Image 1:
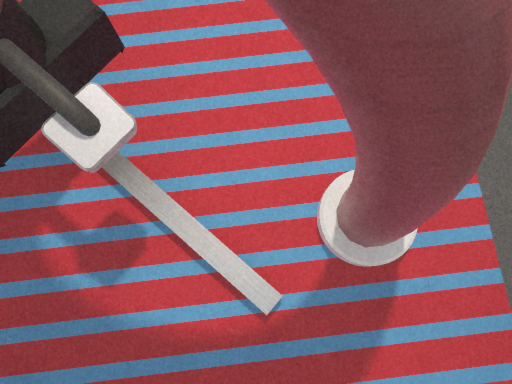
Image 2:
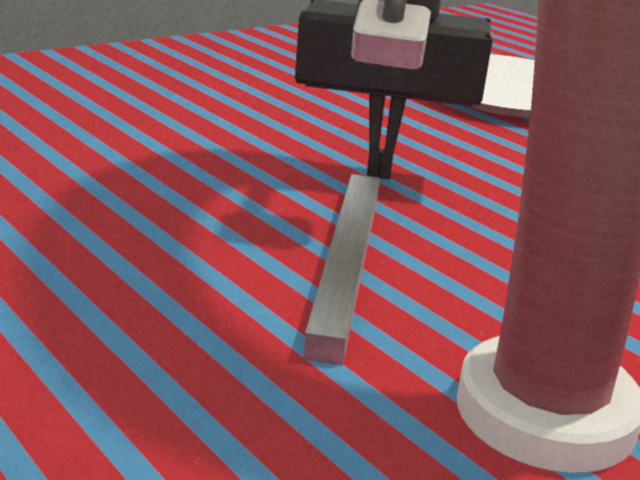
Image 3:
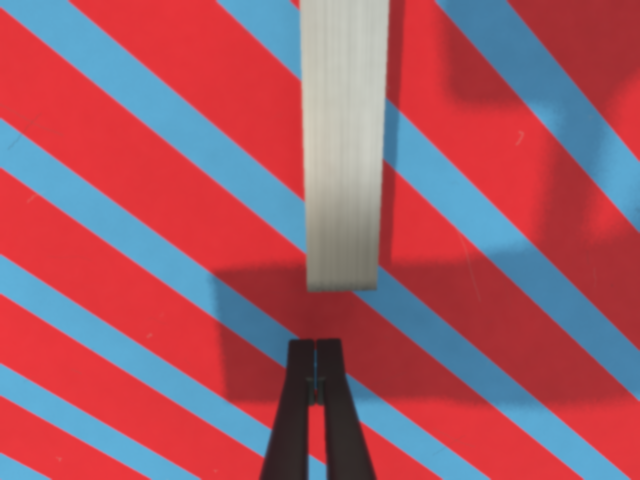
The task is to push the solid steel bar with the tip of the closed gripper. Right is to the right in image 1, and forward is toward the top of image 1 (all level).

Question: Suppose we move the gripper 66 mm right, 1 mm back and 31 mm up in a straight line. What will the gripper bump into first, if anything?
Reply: Nothing
